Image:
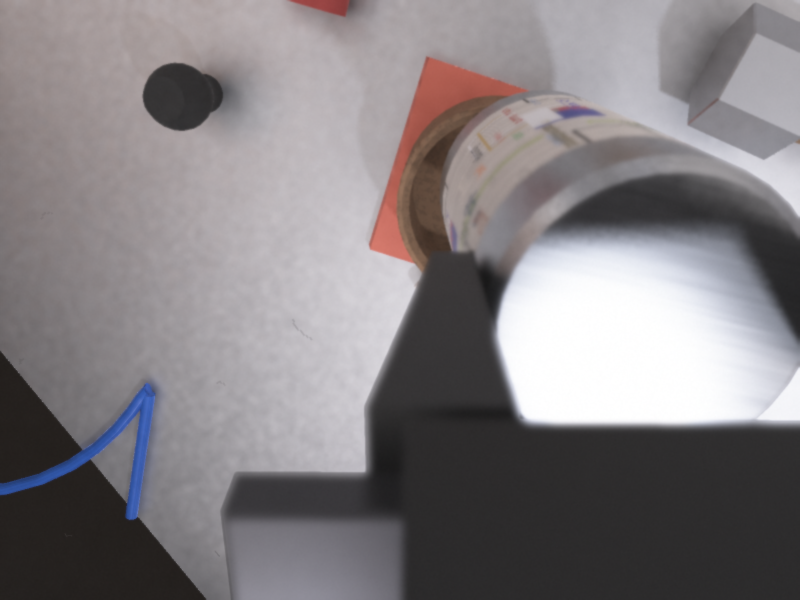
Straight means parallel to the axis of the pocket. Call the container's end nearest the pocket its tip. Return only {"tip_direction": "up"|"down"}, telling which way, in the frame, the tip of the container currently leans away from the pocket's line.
{"tip_direction": "up"}
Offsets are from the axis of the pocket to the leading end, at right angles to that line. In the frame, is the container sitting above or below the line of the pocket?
Above
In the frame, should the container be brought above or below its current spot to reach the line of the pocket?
Below
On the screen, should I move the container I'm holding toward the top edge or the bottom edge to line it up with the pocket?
bottom
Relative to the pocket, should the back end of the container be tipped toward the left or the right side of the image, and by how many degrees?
Toward the left side, 5 degrees
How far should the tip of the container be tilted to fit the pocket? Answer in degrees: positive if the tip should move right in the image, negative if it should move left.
+5°
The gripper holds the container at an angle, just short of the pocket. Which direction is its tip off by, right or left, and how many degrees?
Left, 5 degrees
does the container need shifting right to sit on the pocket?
no
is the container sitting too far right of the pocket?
yes
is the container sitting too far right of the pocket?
yes
